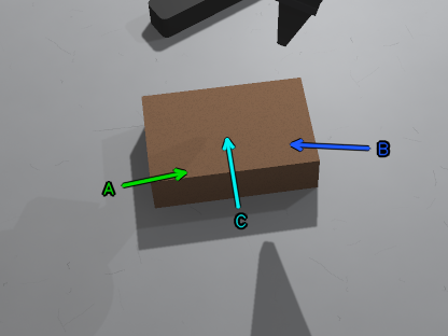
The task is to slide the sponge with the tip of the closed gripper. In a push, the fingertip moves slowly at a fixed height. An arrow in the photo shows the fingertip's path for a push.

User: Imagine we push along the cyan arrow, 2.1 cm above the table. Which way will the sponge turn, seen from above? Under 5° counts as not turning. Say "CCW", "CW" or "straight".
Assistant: straight
